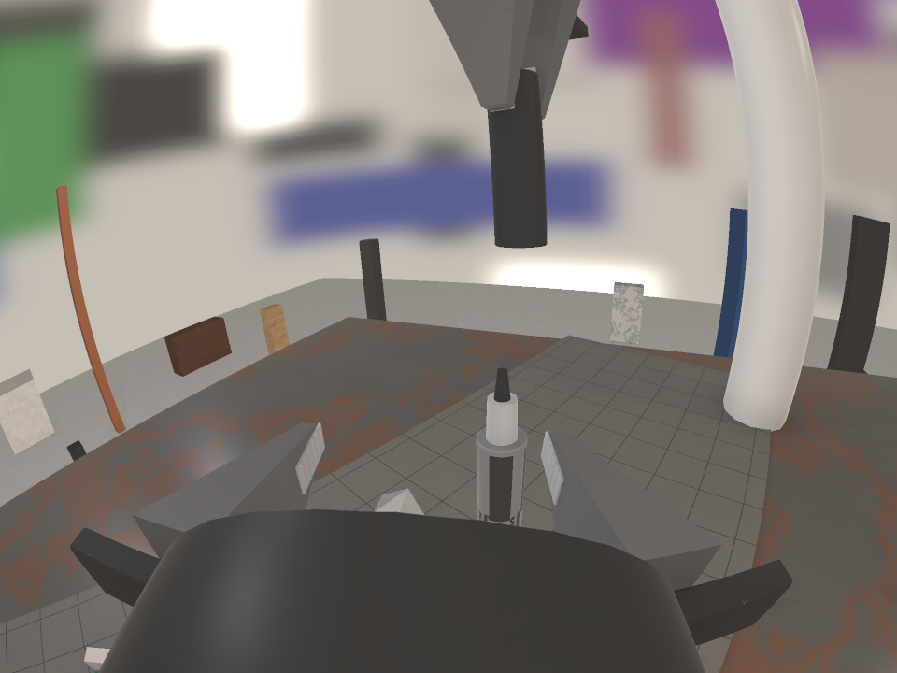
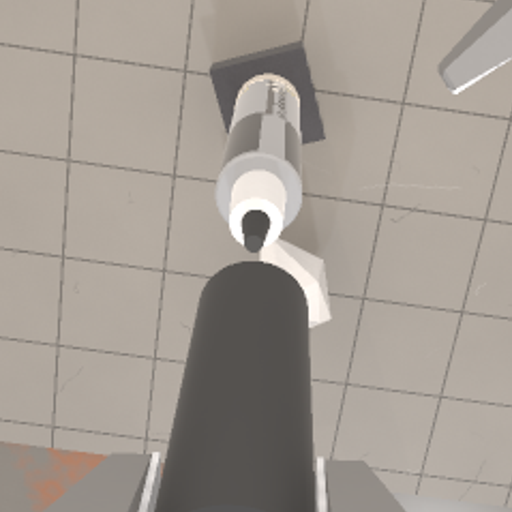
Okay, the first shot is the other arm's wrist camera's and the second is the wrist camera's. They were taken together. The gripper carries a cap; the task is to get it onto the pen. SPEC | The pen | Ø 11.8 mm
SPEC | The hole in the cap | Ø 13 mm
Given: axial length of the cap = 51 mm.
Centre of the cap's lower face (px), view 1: (521, 244)
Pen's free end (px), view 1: (502, 370)
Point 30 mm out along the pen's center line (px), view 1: (501, 282)
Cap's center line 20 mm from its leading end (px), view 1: (518, 176)
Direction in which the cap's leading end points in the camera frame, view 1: [0.06, 0.94, 0.34]
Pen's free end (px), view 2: (253, 244)
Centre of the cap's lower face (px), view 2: (253, 309)
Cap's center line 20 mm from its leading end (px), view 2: (246, 387)
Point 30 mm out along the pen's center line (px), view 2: (246, 317)
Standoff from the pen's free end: 42.6 mm
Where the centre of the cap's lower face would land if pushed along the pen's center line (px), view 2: (262, 205)
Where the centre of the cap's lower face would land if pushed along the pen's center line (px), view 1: (520, 376)
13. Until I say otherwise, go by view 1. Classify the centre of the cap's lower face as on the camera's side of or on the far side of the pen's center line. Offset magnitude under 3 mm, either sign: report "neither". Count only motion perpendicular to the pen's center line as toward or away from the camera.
Camera's side
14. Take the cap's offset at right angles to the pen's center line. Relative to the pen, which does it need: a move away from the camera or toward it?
away
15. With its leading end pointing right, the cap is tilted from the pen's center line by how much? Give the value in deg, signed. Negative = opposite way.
+1
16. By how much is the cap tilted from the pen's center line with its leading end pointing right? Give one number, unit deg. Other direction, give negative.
+1
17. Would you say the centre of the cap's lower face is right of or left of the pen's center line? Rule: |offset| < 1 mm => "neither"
Right
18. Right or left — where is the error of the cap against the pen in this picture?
Right
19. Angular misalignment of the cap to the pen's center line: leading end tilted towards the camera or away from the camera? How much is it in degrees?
0 degrees
